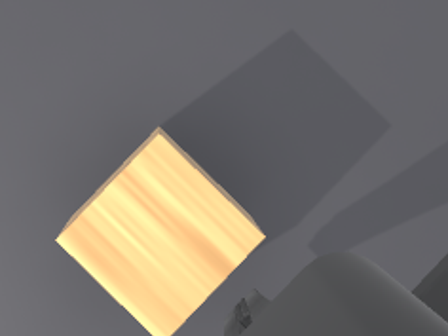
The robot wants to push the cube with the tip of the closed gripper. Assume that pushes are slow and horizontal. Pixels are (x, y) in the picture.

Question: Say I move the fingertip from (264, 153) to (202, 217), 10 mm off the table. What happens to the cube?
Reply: It slides, and turns clockwise by about 10° (seen from above).
